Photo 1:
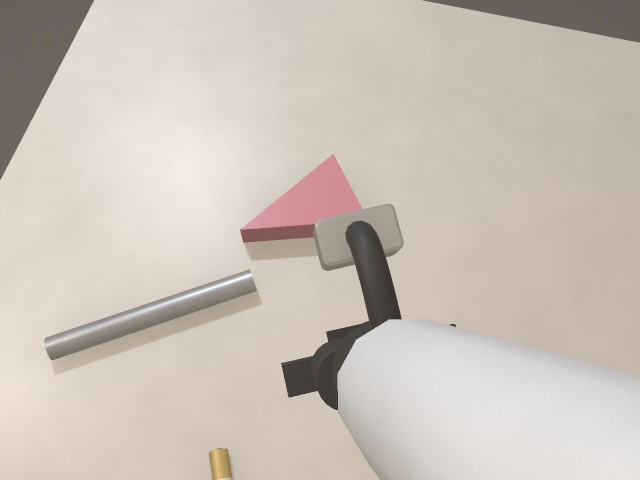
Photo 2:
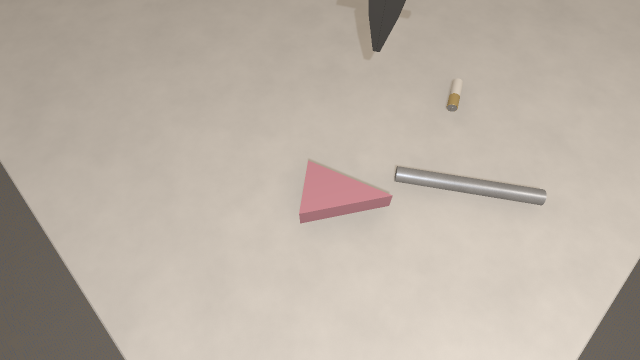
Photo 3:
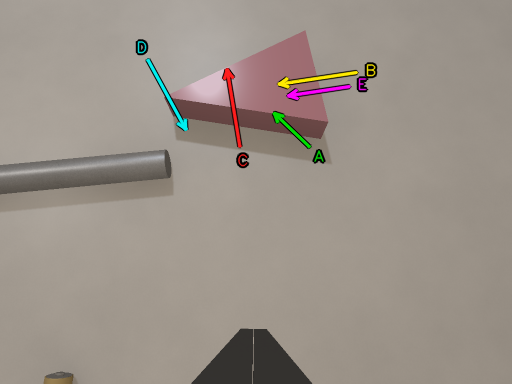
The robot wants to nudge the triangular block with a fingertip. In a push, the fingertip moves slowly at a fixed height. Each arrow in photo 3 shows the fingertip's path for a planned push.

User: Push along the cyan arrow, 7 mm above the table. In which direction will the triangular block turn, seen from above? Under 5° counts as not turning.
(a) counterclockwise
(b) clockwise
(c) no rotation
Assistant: a
